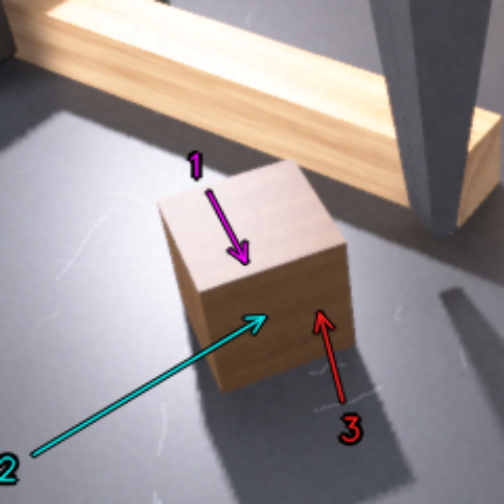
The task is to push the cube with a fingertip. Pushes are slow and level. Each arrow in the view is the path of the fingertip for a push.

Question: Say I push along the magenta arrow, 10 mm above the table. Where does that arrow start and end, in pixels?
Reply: From [208, 192] to [245, 261]

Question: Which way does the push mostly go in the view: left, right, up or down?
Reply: down

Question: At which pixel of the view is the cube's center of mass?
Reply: [258, 273]

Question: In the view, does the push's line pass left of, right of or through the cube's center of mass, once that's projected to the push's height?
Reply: Through it

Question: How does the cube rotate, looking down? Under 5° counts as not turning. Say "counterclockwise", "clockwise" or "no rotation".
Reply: no rotation
